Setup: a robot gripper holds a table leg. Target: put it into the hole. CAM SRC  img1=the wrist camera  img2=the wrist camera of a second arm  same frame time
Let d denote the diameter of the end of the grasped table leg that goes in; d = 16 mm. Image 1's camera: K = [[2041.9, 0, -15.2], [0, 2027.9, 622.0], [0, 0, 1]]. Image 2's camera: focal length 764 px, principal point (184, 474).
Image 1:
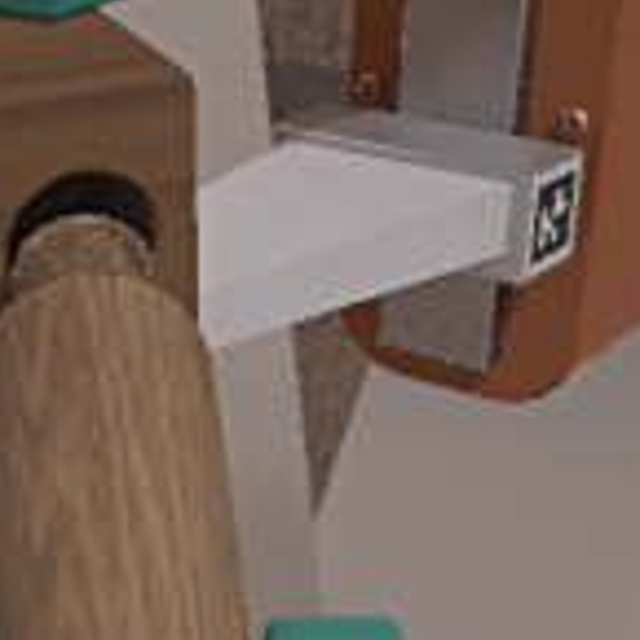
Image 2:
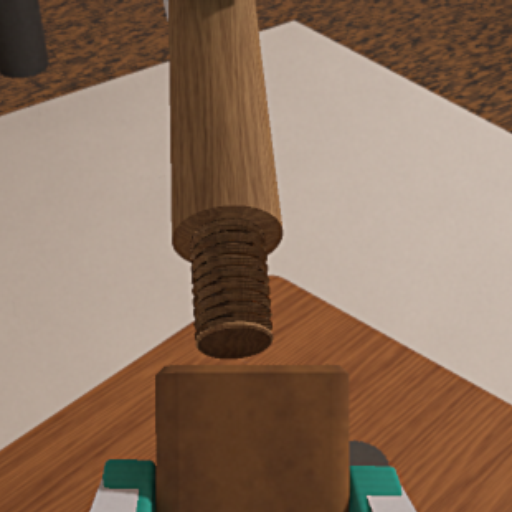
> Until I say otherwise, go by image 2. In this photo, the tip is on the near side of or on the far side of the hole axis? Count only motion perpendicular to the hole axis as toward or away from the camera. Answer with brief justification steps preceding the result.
Image 2: tip at (234, 344), hole at (241, 371)
Image 1: tip at (83, 282), hole at (83, 251)
Let g be the gap along the axis, d the offset away from image 2's camera, and s the offset to the right in image 2
s ≈ -1.3 mm
In image 2 it looks 5.4 mm out along the axis: 1.0 g - 0.1 d = 5.4
In image 1 it looks -2.2 mm across the axis (right is positive): -0.71 d + 0.71 s = -2.2
Solving: g = 5.6 mm, d = 1.8 mm
Answer: Far side
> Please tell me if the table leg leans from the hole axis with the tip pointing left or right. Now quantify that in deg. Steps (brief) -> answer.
Tip at (234, 344)
50 mm back along its center line: (219, 131)
If it were straight, that would be at (233, 87)
The difference has a component of 14.4 px left
At about 4.88 px/mm, that's 14.4 / 4.88 = 3.0 mm
Its rear end leans asin(3.0 / 50) = 3° that way, so its tip points right
Answer: 3° right
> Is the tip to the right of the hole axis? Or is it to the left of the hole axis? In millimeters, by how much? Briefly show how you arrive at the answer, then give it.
Tip at (234, 344), hole at (241, 371)
Gap along the axis ≈ 5.6 mm
Pushed straight in, it lands at (234, 372)
Its miss has a component of 6.6 px left
Scale that way ≈ 5.09 px/mm
Offset = 6.6 / 5.09 = 1.3 mm
Answer: 1.3 mm left
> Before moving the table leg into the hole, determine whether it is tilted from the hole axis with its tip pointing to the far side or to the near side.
Near side
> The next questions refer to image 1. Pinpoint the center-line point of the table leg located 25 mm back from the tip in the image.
(93, 391)
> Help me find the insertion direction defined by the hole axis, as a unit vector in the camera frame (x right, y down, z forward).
[-0.30, -0.49, 0.82]
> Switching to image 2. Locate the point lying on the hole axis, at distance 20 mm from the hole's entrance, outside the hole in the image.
(240, 268)
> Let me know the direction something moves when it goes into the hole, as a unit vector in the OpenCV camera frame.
[0.01, 1.00, 0.04]
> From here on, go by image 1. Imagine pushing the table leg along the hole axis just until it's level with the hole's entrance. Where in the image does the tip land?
(65, 264)
